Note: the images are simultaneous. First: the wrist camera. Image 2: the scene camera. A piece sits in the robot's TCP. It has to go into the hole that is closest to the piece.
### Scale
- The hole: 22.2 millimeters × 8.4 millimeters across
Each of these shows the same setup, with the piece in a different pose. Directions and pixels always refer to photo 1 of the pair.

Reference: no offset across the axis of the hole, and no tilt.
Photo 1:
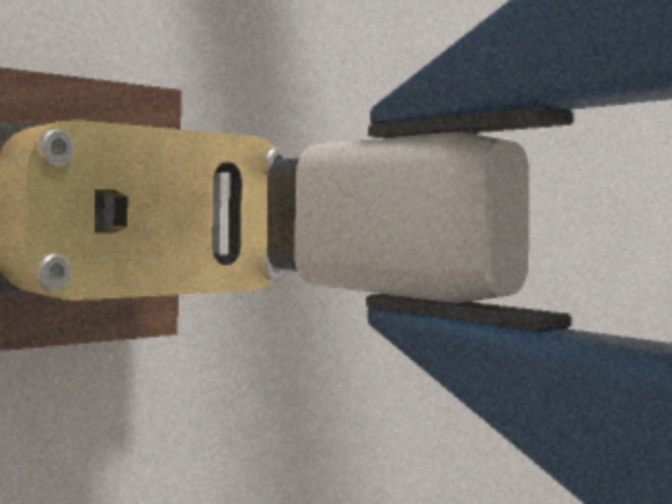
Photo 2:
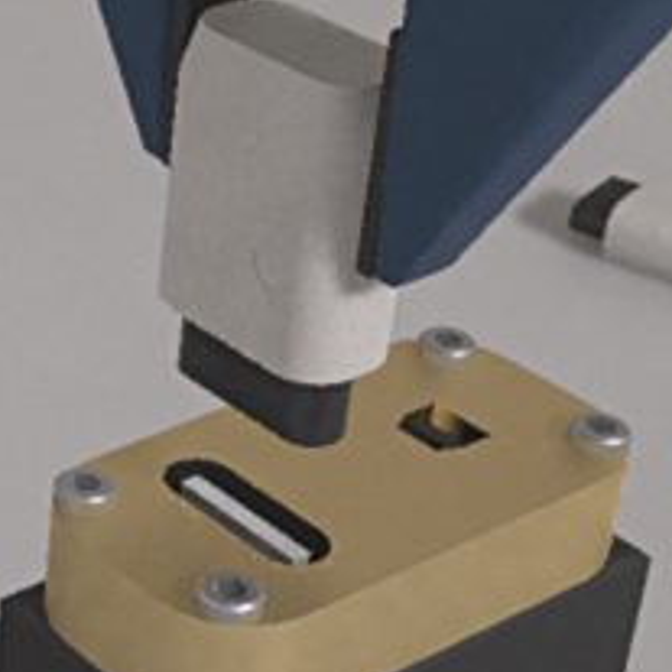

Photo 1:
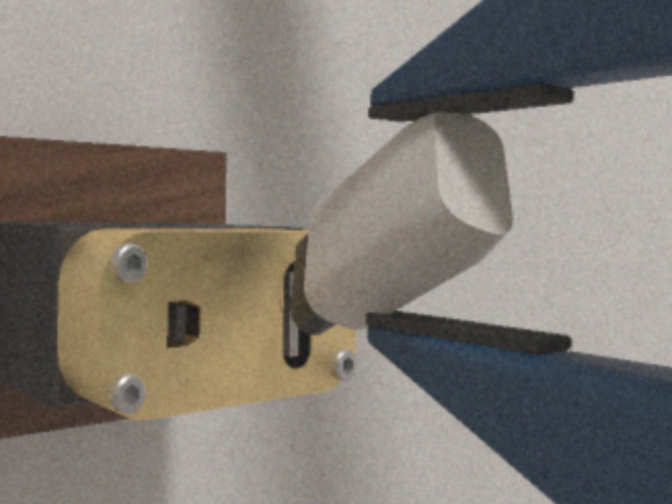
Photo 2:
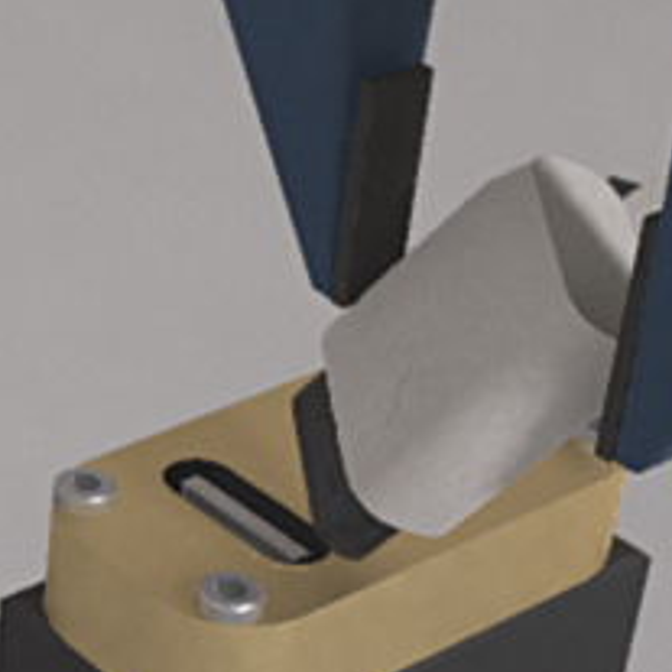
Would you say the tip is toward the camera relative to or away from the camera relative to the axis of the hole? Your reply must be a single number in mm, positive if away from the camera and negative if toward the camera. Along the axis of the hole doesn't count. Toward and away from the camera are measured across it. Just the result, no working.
-5.5
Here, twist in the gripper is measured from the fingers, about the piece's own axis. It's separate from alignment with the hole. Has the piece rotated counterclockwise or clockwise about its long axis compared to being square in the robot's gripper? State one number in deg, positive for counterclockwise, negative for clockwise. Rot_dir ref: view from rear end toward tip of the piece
-25
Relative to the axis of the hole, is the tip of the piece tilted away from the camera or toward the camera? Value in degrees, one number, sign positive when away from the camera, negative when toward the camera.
+18
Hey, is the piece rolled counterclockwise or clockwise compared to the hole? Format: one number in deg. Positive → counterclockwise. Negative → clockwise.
-28

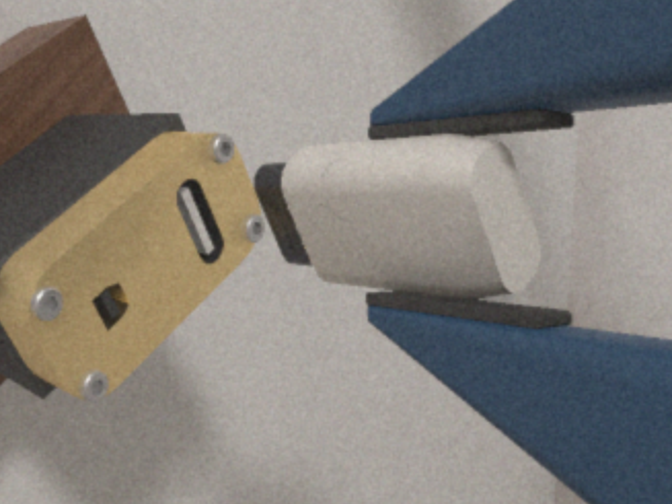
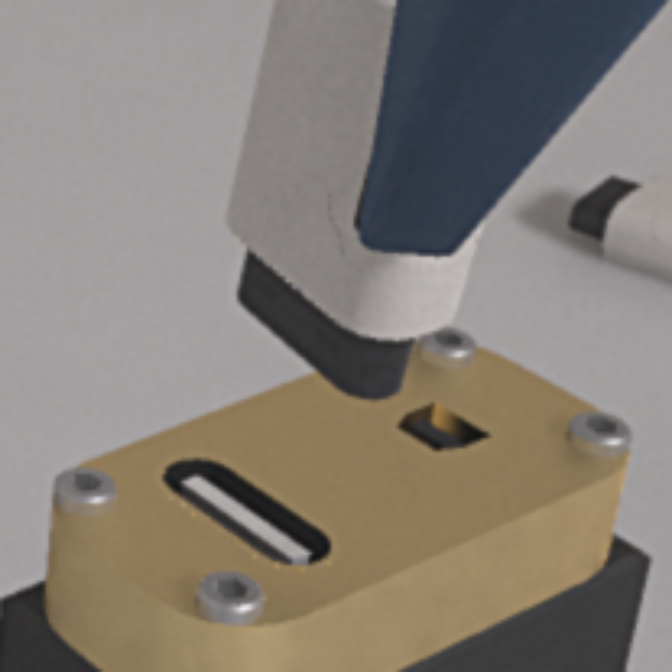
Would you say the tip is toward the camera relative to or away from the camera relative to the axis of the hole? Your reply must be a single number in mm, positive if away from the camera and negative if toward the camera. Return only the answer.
-4.5
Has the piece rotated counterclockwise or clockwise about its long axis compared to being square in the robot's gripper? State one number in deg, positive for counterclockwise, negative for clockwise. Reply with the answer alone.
+32
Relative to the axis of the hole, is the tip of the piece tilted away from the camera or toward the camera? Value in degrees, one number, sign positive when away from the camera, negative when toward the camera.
+5
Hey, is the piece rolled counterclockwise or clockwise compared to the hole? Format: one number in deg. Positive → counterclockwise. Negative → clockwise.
-4

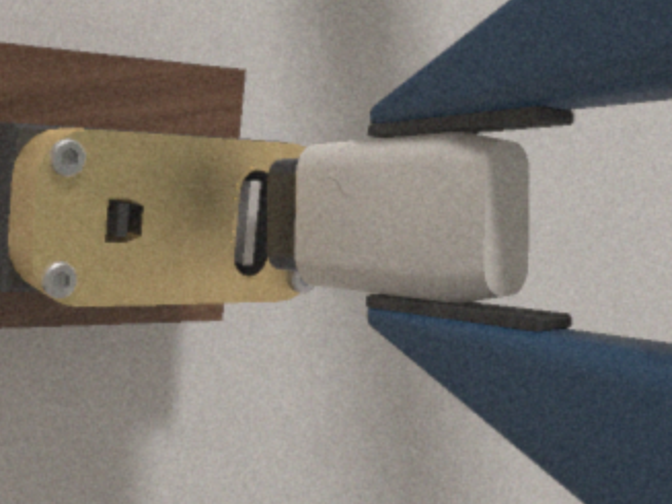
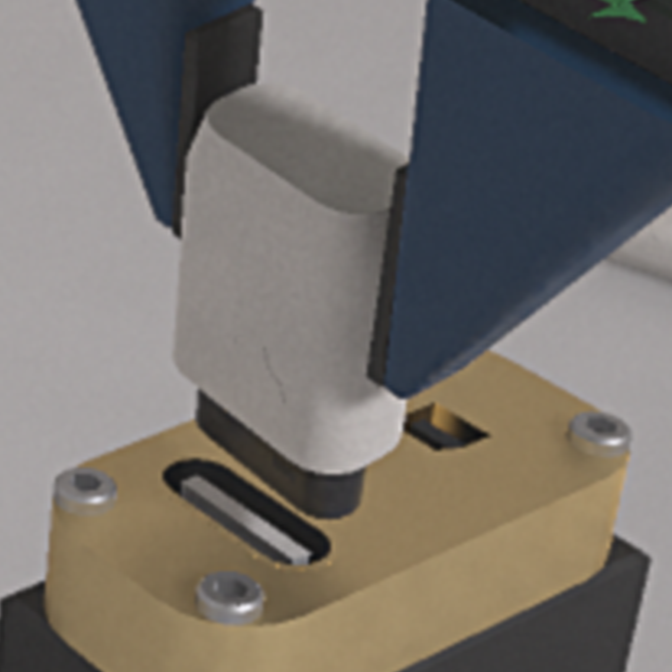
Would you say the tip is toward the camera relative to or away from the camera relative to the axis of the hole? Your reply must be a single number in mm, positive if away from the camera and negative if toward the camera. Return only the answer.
-1.0
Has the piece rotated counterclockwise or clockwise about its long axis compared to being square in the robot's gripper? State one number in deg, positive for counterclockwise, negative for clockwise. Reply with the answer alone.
0
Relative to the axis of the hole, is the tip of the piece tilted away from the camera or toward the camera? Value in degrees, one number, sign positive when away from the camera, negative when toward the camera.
-7
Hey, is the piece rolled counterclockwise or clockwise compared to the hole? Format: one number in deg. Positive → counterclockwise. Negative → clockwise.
0

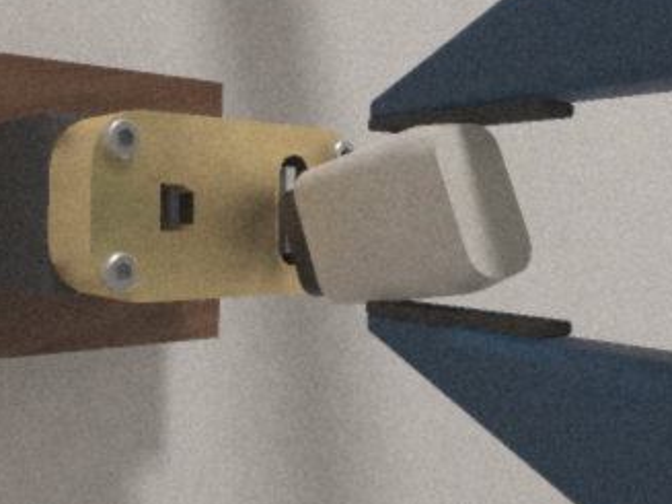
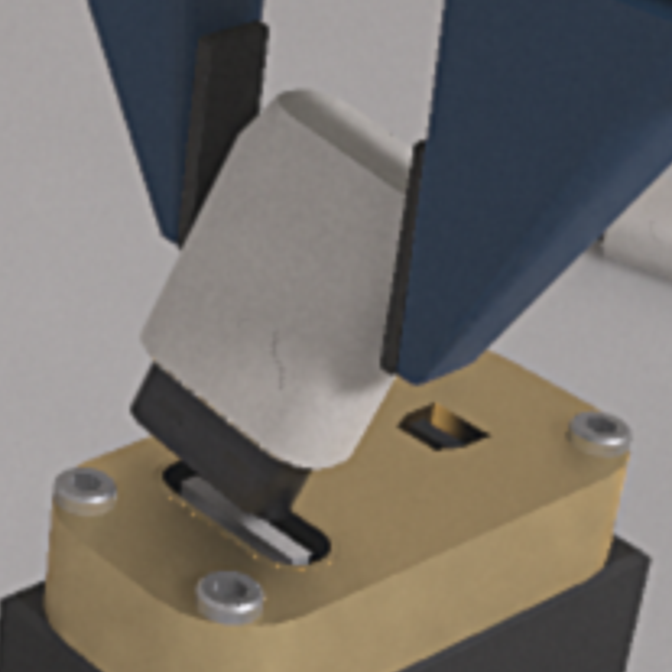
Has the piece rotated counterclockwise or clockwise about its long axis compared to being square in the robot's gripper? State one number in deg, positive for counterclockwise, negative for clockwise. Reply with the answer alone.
+11
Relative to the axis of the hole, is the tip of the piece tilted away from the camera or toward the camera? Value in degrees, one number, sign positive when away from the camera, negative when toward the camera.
+15
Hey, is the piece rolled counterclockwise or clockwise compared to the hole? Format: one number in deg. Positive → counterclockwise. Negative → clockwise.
+9
